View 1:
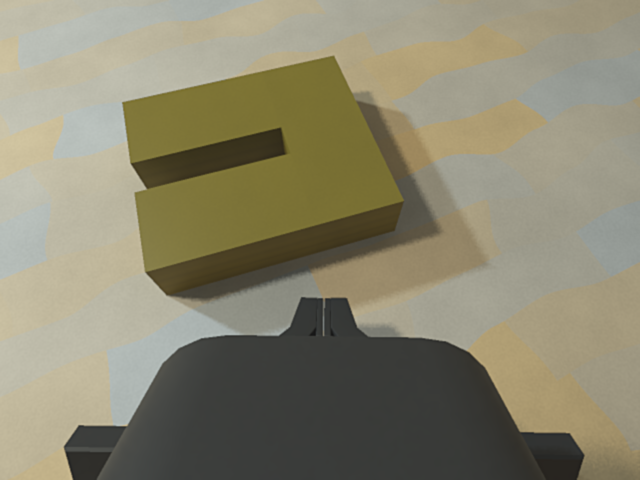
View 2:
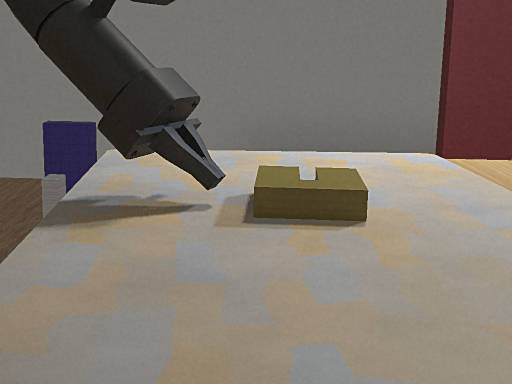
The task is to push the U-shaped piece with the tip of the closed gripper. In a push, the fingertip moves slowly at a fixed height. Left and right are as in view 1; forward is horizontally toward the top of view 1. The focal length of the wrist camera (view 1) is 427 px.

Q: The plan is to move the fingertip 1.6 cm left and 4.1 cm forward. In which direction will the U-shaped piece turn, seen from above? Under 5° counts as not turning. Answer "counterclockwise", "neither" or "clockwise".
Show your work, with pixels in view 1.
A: The push goes from (323, 315) to (277, 198).
In view 1, it goes mostly up.
The center of mass is at (262, 164). Projected to the push's height, it's at (260, 156).
The push's line passes through the center of mass.
Pushing up, through the center of mass, slides it with almost no turn.
Answer: neither

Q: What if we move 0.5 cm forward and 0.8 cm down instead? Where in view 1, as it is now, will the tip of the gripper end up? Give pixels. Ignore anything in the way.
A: (323, 306)

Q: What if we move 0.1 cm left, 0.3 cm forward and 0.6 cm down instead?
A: (318, 312)

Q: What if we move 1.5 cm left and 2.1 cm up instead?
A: (265, 289)

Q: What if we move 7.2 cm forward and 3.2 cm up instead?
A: (323, 56)

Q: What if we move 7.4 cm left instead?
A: (75, 315)

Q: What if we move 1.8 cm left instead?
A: (261, 315)

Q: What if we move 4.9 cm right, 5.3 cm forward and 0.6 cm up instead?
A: (465, 158)

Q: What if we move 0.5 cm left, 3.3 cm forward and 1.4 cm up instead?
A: (308, 196)
